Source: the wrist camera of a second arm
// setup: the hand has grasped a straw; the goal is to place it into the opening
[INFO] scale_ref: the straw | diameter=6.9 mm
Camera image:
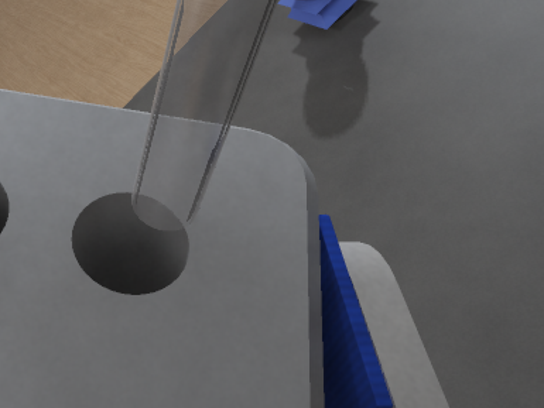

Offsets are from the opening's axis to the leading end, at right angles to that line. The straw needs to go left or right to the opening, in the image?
Left
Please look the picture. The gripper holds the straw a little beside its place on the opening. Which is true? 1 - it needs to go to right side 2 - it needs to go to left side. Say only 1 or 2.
2
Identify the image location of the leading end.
(164, 202)
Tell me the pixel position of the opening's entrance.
(130, 241)
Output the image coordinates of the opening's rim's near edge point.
(116, 292)
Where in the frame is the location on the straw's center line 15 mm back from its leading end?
(193, 107)
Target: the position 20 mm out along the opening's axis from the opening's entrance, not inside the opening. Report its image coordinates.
(156, 130)
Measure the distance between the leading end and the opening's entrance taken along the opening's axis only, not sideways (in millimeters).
9
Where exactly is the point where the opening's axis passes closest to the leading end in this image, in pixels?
(139, 199)
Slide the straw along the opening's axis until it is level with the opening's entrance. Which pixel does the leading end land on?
(153, 243)
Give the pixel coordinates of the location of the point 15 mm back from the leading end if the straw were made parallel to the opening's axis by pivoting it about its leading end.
(192, 107)
